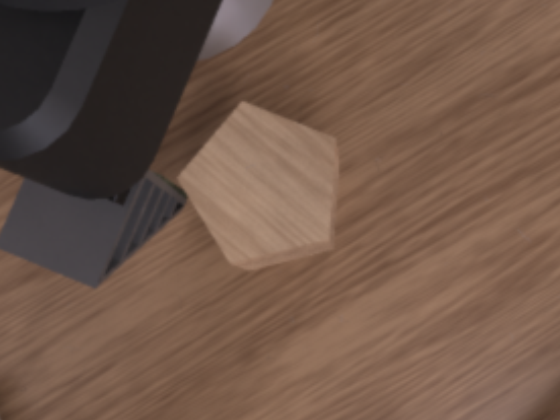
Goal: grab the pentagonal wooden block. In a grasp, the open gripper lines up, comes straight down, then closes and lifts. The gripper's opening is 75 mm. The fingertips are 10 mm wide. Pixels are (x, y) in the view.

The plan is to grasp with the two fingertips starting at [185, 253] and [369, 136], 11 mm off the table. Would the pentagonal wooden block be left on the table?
No
